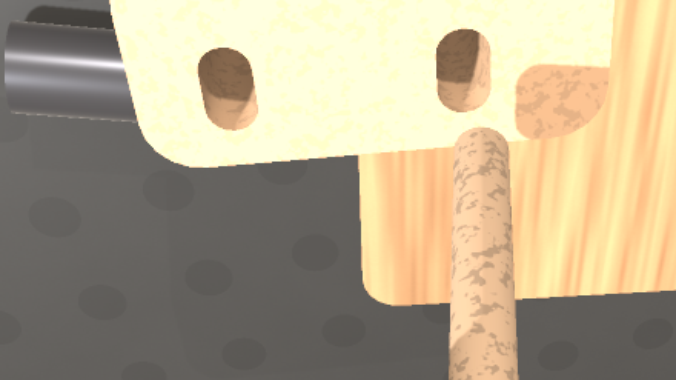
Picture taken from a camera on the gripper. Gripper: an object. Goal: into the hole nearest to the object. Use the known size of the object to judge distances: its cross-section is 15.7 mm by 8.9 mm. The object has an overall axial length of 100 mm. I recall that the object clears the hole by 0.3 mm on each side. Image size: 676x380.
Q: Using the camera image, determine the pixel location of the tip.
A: [481, 168]

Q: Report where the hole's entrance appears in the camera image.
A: [463, 71]

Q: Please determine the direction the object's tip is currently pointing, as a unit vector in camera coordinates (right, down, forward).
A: [-0.01, -0.67, 0.74]

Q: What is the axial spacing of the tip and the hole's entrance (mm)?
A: 21.3

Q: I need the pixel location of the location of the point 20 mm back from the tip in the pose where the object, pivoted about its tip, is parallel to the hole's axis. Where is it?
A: [499, 242]

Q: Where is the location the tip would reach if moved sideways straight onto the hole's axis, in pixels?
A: [480, 138]

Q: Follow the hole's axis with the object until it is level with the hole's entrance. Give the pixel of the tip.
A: [464, 100]

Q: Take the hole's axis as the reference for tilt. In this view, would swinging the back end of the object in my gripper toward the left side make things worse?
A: Yes

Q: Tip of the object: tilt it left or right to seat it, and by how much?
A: Left by 7°

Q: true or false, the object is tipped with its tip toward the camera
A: false

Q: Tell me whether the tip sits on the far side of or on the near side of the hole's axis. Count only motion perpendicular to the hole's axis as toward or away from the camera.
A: Far side

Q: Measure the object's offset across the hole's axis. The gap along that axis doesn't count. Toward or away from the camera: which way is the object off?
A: Away from the camera
